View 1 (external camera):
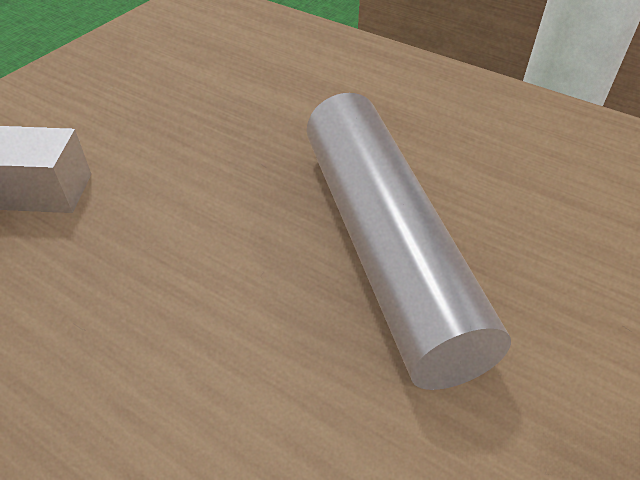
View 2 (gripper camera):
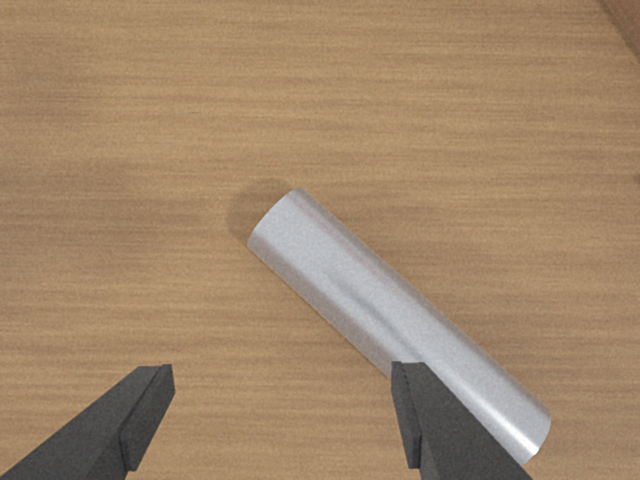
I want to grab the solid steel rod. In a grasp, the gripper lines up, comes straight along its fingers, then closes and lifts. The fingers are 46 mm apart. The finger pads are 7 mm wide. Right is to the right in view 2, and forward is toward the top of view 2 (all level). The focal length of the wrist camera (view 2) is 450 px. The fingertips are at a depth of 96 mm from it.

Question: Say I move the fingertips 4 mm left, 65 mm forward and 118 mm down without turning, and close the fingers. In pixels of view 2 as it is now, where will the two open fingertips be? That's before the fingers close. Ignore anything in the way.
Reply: [252, 199] and [346, 198]

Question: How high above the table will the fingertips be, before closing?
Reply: 29 mm

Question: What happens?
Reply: It slips out as the fingers close.

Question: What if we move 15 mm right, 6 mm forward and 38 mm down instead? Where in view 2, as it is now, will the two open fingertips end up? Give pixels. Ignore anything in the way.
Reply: [269, 335] and [423, 333]

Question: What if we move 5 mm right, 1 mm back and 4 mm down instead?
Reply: [201, 378] and [409, 376]
